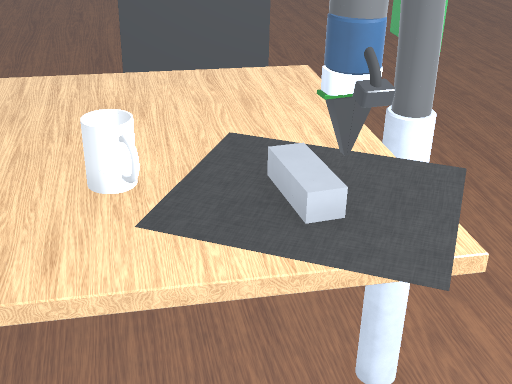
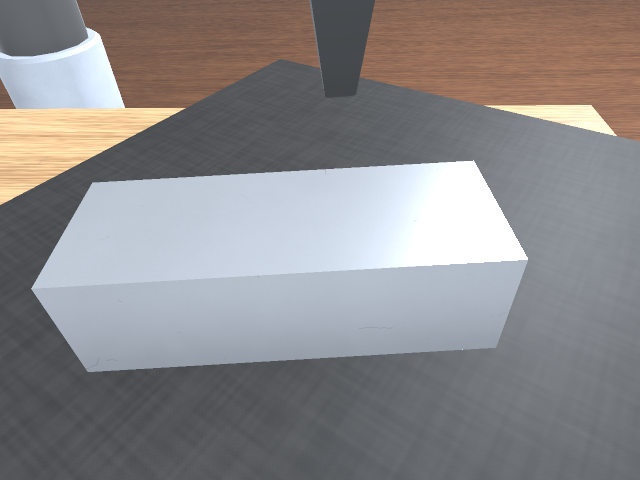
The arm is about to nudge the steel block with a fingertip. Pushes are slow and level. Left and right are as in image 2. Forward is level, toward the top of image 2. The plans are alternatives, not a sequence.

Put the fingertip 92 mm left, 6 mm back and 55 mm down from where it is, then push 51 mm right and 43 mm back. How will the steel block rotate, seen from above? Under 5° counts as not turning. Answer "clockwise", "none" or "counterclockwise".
counterclockwise

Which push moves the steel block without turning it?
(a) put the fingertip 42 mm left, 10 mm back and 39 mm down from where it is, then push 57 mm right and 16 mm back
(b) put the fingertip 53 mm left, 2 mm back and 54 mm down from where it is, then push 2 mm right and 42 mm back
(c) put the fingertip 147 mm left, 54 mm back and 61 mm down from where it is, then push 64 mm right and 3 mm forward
(c)

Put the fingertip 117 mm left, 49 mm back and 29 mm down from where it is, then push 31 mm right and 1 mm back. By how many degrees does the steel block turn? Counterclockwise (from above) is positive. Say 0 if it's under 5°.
0

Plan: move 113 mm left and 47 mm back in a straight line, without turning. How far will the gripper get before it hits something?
All the way

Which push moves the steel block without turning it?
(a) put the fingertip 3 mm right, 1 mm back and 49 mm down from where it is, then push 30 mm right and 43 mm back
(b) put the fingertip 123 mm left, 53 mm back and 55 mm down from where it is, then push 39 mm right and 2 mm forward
(b)

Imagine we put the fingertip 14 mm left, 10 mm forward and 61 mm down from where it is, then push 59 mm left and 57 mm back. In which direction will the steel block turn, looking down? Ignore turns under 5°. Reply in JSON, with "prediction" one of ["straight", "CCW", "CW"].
{"prediction": "CCW"}

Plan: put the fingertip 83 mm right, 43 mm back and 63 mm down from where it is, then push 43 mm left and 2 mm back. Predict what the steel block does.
It slides along with almost no turn.

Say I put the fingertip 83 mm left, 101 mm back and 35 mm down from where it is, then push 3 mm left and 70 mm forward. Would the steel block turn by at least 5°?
Yes

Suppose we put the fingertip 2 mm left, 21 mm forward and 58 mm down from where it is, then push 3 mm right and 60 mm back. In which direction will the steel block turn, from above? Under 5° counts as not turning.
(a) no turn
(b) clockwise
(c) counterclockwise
b

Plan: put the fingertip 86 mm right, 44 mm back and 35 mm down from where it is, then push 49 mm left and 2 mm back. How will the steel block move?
It slides along with almost no turn.

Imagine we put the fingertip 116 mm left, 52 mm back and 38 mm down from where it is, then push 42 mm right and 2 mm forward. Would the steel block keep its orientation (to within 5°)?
Yes
